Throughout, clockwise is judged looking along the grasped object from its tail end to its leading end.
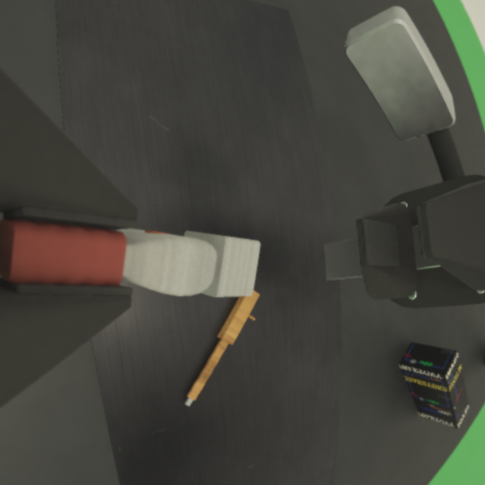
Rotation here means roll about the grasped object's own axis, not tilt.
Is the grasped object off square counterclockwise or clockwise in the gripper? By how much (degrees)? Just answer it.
6 degrees clockwise

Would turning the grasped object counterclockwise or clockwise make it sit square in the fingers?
counterclockwise
